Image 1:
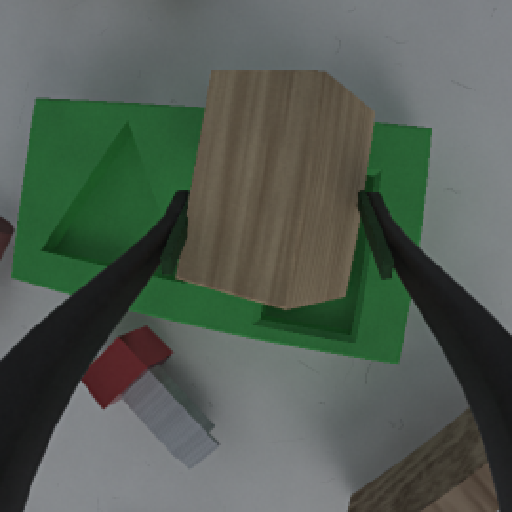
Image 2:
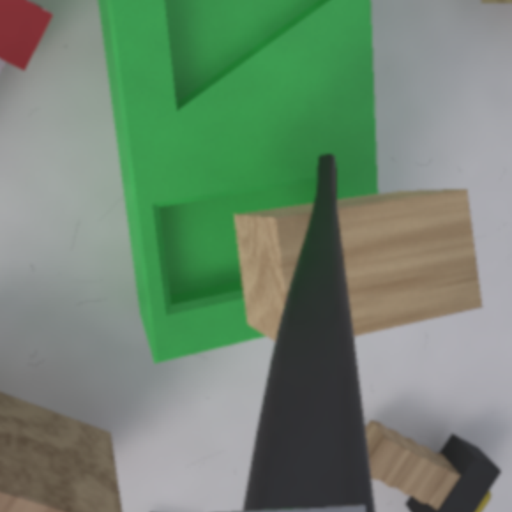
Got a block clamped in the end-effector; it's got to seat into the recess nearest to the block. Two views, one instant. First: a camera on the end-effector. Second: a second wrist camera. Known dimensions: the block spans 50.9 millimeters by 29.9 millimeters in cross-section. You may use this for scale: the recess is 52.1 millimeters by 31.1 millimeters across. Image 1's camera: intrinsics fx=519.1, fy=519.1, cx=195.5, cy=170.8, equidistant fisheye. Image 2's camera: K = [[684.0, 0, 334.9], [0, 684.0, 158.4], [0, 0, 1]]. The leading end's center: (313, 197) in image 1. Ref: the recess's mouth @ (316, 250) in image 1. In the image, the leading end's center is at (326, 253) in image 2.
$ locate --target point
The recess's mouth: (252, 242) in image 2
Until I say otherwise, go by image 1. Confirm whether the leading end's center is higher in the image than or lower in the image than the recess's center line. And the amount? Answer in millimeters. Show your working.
Leading end at (313, 197), recess at (316, 250)
Gap along the axis ≈ 20.4 mm
Pushed straight in, it lands at (322, 199)
Its miss has a component of 50.4 px up in the image
Scale that way ≈ 3.11 px/mm
Offset = 50.4 / 3.11 = 16.2 mm
Answer: higher, 16.2 mm

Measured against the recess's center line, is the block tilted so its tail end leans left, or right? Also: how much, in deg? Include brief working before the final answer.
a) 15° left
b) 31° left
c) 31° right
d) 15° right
Leading end at (313, 197)
30 mm back along its center line: (263, 184)
If it were straight, that would be at (295, 191)
The difference has a component of 33.3 px left
At about 4.23 px/mm, that's 33.3 / 4.23 = 7.9 mm
Its tail end leans asin(7.9 / 30) = 15° that way, so its leading end points right
Answer: a

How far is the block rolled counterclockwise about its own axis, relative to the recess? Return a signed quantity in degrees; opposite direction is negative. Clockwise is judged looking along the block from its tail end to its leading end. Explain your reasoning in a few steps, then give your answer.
Across its leading end, its midline runs from (298, 283) to (326, 111)
Matched to the recess, that would run from (300, 283) to (324, 111)
So it's rolled about 2° clockwise
Answer: -2

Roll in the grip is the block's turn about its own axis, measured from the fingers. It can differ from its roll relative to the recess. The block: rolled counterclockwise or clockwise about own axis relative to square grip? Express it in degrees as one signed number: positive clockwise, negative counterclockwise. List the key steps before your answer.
Across its leading end, its midline runs from (298, 283) to (326, 111)
Square in the fingers, that would run from (312, 285) to (313, 111)
So it's rolled about 10° clockwise
Answer: 10

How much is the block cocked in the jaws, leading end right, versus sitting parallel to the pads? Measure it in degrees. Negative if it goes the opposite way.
27

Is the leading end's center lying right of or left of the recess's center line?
right

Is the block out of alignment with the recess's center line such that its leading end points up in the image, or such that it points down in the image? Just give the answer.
down

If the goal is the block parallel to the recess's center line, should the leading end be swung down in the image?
no
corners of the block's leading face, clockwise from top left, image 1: (282, 108), (373, 114), (344, 294), (255, 272)
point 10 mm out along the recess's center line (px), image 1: (312, 252)
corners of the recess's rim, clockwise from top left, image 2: (160, 208), (328, 181), (334, 272), (172, 307)
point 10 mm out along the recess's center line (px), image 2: (261, 253)
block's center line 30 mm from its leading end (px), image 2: (370, 262)
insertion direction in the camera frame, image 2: [-0.38, -0.21, 0.90]
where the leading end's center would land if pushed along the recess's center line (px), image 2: (302, 232)

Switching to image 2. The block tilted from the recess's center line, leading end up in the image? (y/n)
no

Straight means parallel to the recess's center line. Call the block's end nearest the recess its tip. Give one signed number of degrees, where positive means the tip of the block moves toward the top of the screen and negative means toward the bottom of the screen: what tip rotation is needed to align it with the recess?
16
